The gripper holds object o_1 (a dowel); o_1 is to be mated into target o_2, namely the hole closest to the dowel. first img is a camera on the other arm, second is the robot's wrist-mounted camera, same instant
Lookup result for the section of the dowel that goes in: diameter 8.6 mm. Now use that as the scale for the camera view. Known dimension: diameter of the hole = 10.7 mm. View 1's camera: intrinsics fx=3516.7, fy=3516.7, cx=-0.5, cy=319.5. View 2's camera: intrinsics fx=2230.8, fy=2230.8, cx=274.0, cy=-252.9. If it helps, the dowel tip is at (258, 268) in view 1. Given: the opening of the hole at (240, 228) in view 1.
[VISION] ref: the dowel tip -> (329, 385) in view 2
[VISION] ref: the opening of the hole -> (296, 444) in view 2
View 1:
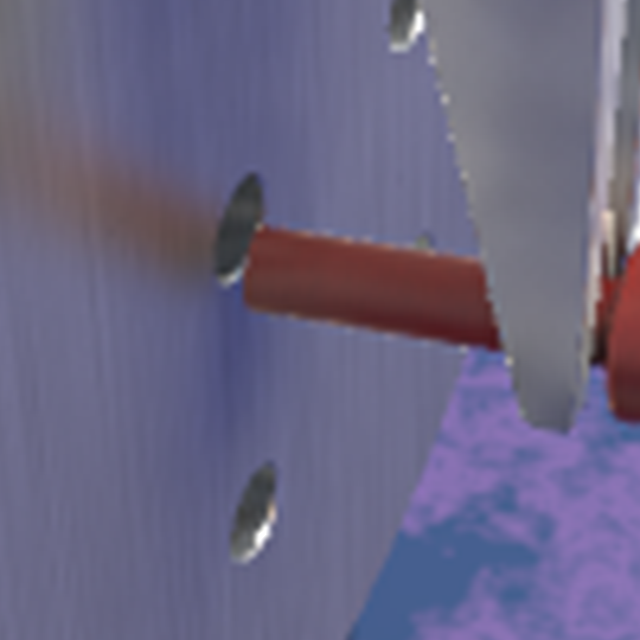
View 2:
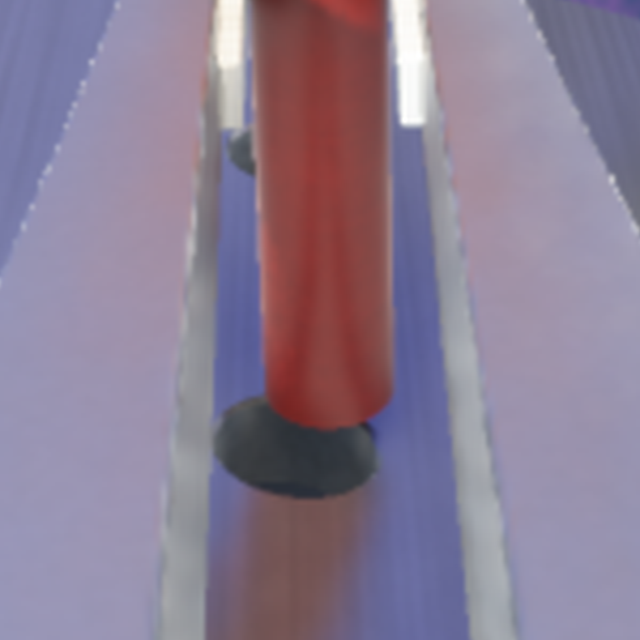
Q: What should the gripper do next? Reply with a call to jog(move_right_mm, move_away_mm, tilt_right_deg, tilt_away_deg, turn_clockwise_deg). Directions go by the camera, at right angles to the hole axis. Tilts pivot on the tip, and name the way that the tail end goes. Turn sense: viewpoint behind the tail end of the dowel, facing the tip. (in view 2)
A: jog(-1.7, -2.8, 7, 4, 0)
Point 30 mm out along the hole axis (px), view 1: (524, 313)
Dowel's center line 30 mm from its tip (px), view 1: (556, 316)
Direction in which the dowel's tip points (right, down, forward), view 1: [-0.91, -0.15, 0.38]
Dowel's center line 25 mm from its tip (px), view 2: (319, 52)
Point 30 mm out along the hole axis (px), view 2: (342, 26)
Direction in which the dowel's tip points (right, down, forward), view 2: [0.03, 0.93, 0.36]
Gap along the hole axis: 2.8 mm
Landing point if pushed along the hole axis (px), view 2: (325, 422)
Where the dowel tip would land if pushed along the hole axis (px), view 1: (232, 260)

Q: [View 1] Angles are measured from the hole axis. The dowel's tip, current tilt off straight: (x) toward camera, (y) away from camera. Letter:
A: x

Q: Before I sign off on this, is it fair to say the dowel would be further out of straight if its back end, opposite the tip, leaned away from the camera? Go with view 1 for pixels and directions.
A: Yes
